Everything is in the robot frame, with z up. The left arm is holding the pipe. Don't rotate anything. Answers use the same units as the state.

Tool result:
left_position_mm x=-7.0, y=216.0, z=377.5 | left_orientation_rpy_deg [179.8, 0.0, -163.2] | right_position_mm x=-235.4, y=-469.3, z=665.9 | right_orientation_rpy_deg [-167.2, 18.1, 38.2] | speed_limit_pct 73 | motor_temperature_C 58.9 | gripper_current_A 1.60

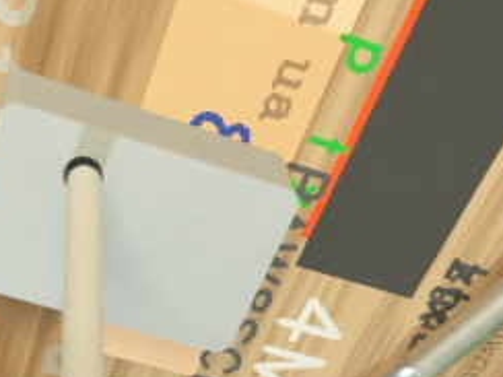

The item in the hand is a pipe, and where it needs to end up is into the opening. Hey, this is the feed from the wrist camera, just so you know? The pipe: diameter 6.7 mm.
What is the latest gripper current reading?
1.60 A
